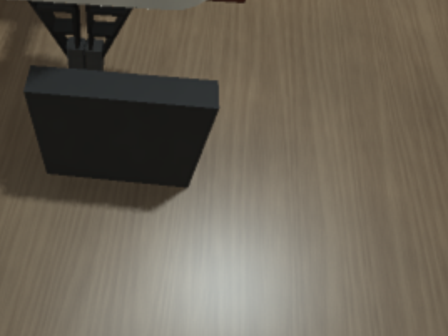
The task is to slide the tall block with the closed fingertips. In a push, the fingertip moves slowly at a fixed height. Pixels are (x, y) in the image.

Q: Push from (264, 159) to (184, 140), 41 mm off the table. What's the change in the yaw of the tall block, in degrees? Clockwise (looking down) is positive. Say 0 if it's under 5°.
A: 0
